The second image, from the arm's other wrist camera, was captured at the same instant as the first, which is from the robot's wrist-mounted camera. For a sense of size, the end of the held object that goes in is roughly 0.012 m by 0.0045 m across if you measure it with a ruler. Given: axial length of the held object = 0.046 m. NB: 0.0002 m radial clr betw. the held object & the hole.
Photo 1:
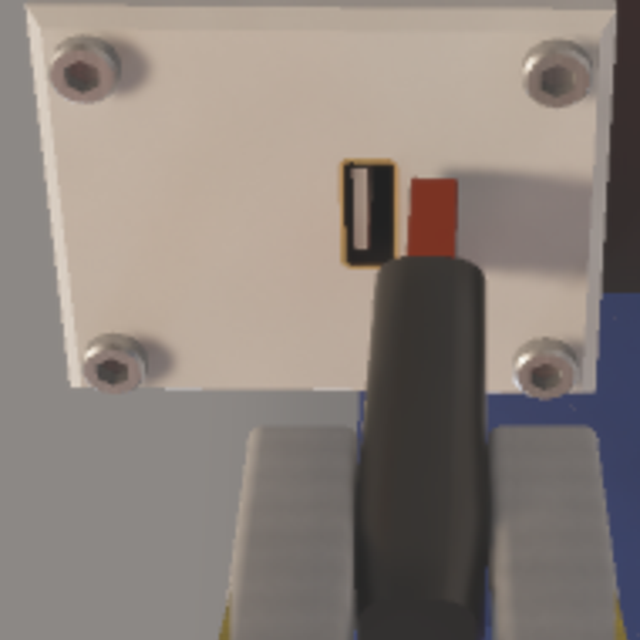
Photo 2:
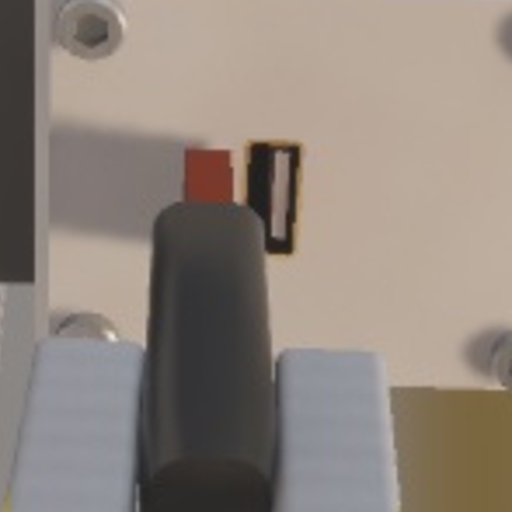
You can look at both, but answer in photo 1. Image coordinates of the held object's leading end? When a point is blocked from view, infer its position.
x=434, y=225
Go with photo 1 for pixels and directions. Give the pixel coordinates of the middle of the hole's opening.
x=369, y=214
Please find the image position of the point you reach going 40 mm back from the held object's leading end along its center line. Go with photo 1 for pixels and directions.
x=420, y=586
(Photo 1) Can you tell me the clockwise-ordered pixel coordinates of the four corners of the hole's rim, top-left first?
x=342, y=162, x=393, y=162, x=394, y=265, x=345, y=264
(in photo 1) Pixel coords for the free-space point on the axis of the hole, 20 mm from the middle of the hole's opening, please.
x=358, y=361
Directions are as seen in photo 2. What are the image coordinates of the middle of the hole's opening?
x=271, y=199
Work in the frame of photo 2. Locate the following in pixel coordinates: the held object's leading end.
x=206, y=203
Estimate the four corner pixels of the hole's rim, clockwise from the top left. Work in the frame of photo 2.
x=249, y=142, x=300, y=144, x=293, y=255, x=243, y=253
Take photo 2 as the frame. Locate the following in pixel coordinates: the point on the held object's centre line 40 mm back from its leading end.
x=207, y=478
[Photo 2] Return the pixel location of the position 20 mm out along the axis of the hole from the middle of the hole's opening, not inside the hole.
x=276, y=325
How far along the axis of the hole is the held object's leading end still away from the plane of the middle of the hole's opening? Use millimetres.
1.4 mm
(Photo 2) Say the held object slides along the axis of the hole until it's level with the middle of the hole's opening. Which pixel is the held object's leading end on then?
x=206, y=196
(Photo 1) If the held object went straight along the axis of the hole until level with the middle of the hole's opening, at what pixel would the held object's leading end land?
x=434, y=216
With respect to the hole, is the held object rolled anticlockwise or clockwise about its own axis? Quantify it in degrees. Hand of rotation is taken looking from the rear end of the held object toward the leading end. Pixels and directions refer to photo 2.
0°
